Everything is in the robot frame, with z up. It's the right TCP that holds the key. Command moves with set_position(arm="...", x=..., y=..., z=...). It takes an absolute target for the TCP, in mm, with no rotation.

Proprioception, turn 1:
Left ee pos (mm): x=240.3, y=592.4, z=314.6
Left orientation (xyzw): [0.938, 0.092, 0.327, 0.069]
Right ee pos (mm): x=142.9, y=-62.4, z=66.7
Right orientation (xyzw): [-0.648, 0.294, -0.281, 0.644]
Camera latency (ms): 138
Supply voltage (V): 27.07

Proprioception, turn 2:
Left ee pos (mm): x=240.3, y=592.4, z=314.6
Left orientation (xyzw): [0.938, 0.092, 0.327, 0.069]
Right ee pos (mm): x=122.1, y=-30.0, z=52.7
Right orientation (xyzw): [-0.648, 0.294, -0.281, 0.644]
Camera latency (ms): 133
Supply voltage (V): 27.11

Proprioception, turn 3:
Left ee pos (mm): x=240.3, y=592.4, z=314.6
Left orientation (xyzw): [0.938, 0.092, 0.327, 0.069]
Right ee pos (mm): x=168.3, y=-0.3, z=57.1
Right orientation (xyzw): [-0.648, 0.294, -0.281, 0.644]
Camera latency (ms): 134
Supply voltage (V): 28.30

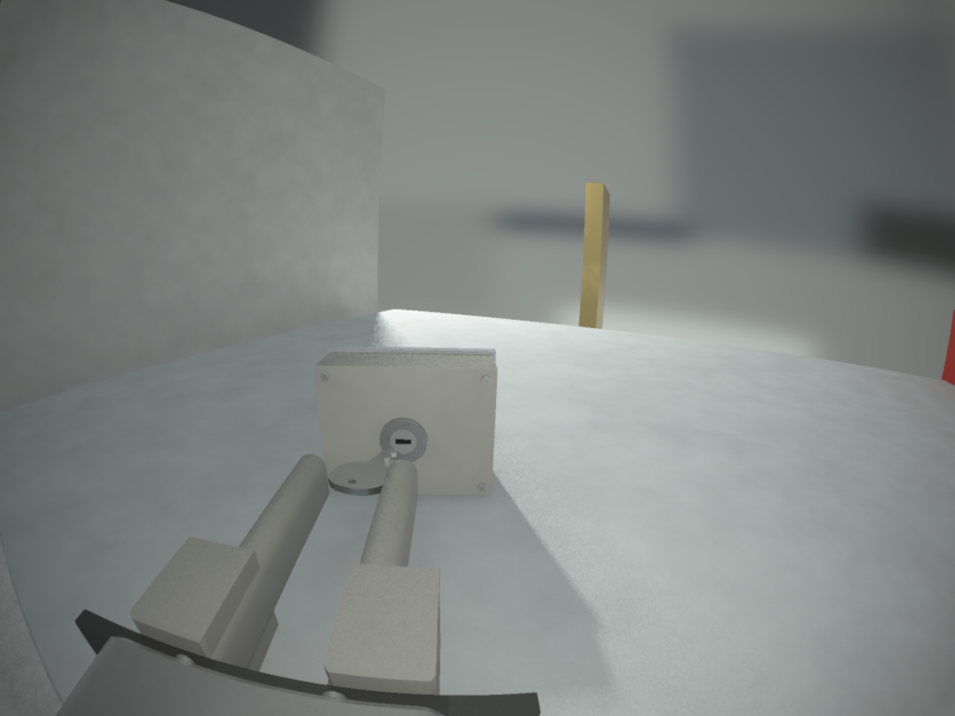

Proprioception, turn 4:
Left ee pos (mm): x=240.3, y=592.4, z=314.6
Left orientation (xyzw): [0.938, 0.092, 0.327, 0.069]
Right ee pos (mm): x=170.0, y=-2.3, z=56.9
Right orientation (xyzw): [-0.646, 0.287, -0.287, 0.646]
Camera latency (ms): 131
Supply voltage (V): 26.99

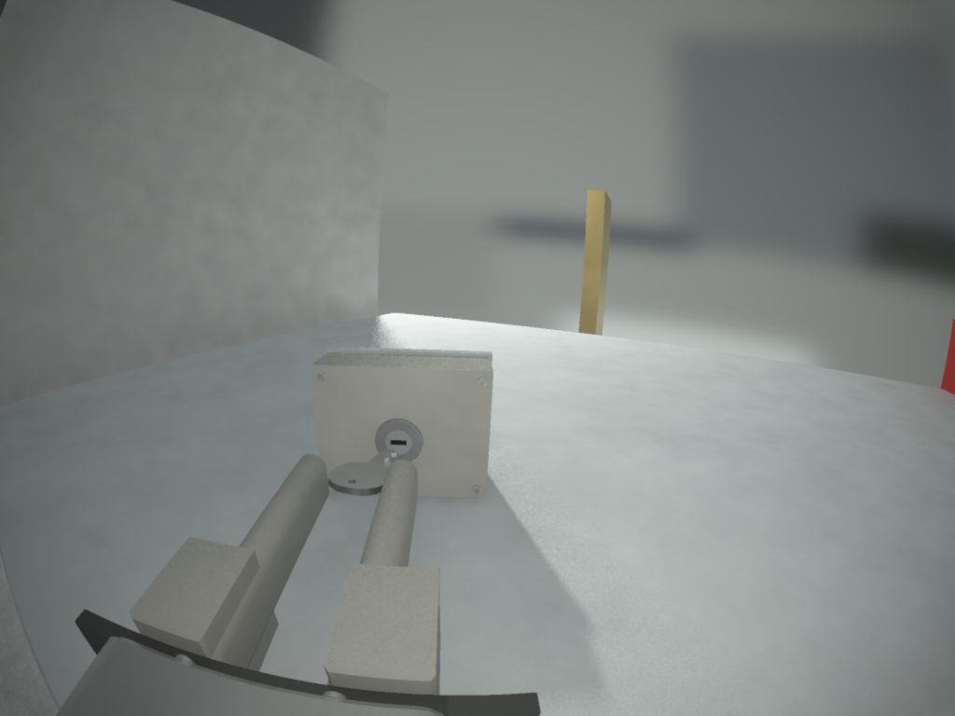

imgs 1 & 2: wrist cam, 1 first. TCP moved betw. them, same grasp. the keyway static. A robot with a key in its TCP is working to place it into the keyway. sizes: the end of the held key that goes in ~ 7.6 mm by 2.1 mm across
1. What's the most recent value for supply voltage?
26.99 V
